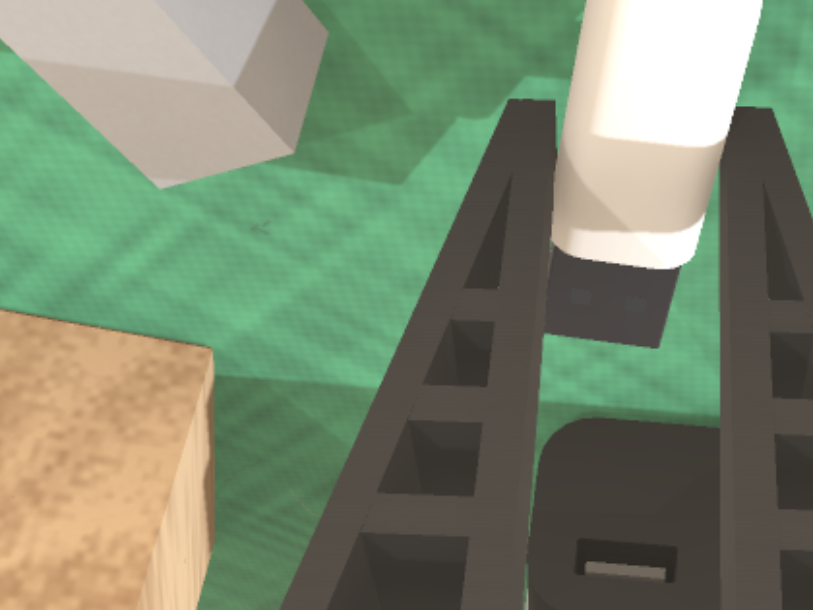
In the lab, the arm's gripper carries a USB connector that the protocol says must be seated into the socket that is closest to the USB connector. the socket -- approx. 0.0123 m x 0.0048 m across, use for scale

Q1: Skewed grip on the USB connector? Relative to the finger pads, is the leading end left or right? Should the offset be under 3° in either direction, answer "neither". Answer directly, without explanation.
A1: Left
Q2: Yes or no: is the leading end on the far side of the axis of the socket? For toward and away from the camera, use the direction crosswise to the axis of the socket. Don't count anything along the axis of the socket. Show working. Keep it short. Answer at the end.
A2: Leading end at (599,326), socket at (626,560)
Gap along the axis ≈ 42.7 mm
Pushed straight in, it lands at (590,521)
Its miss has a component of 36.3 px to the far side
Scale that way ≈ 7.62 px/mm
Offset = 36.3 / 7.62 = 4.8 mm
Answer: Yes
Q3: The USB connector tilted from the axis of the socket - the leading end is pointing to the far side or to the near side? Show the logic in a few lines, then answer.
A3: Leading end at (599,326)
30 mm back along its center line: (656,76)
If it were straight, that would be at (607,123)
The difference has a component of 58.0 px to the far side
At about 8.79 px/mm, that's 58.0 / 8.79 = 6.6 mm
Its rear end leans asin(6.6 / 30) = 13° that way, so its leading end points to the near side
Answer: Near side
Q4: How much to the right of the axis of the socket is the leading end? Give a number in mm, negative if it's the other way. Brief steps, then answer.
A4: Leading end at (599,326), socket at (626,560)
Gap along the axis ≈ 42.7 mm
Pushed straight in, it lands at (590,521)
Its miss has a component of 37.8 px left
Scale that way ≈ 8.25 px/mm
Offset = 37.8 / 8.25 = 4.6 mm
Answer: -4.6
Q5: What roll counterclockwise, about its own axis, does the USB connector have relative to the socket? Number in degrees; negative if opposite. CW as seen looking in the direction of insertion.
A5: 2
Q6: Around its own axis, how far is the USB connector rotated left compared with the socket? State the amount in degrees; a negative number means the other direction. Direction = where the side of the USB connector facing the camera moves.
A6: -2
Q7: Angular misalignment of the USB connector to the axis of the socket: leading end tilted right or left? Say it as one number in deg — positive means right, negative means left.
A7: -7
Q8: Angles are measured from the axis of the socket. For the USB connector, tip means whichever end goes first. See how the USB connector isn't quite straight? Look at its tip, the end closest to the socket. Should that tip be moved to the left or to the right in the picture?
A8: Right
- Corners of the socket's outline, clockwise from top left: (577,537), (678,546), (676,583), (573,574)
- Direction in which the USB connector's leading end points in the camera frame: [-0.17, 0.75, 0.64]
